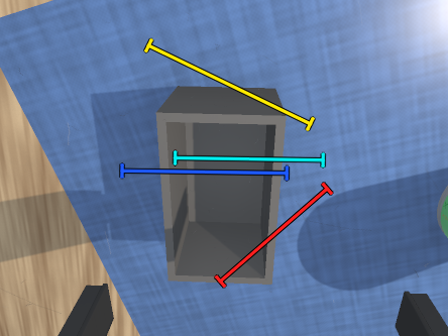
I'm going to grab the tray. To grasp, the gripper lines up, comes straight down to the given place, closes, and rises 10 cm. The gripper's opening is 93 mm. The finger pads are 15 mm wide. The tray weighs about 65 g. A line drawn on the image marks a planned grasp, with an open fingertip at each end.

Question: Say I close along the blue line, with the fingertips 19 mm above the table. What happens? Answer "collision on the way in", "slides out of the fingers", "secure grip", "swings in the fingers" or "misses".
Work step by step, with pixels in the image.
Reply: Open fingertips: (122, 170) and (286, 173)
Way in: clear.
The fingers overlap it by 36 mm from their tips.
Width at the pads: 54 mm
Once gripped, the pads press on it head-on.
Weight: about 65 g
Center of mass: (223, 178), 2 mm horizontally from the middle of where it's gripped
The pads can hold that.
Answer: secure grip
